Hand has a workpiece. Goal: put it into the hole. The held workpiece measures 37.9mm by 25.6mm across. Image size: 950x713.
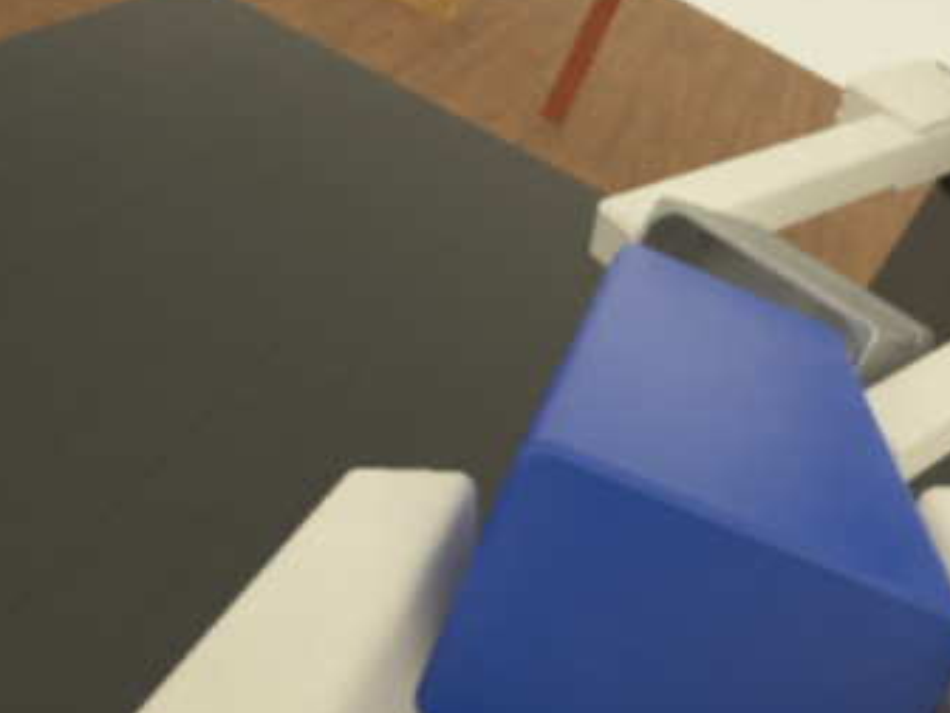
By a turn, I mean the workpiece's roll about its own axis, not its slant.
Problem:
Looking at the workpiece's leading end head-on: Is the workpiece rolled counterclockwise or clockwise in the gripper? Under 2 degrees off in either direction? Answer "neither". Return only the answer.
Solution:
counterclockwise

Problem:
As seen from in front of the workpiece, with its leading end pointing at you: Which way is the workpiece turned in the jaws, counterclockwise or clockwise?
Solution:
counterclockwise
